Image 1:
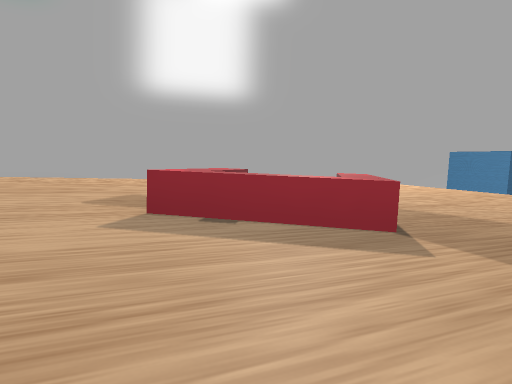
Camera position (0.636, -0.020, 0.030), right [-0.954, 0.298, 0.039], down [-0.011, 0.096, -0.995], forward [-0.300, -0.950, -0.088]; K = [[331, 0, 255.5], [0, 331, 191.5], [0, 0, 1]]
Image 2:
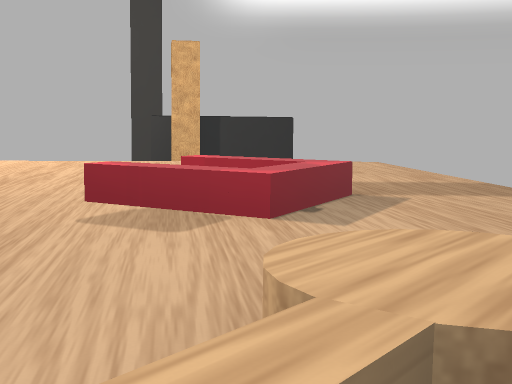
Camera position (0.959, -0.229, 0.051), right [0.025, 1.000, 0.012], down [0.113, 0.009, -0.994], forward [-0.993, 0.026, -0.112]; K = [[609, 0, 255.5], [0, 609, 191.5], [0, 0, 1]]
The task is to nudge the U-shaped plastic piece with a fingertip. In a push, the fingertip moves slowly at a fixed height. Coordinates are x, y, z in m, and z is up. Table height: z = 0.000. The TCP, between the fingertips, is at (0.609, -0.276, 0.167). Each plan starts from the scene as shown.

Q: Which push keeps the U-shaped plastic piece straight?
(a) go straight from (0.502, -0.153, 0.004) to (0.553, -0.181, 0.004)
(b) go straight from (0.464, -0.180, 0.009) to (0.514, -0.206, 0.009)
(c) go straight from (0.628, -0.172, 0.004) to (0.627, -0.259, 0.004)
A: (b)

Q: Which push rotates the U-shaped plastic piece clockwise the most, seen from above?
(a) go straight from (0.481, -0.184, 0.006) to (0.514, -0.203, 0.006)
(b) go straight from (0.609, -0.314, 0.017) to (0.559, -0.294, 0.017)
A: (b)

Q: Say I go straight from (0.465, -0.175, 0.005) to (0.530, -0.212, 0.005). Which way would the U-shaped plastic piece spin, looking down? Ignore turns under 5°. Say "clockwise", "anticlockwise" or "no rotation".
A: no rotation

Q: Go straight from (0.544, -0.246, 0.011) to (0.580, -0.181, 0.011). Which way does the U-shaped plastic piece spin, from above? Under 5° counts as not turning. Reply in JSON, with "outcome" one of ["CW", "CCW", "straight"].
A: {"outcome": "straight"}

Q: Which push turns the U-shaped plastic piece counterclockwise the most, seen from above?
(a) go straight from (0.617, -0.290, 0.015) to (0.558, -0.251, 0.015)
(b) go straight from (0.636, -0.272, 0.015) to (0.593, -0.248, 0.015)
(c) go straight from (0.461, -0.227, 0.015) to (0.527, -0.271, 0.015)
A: (c)
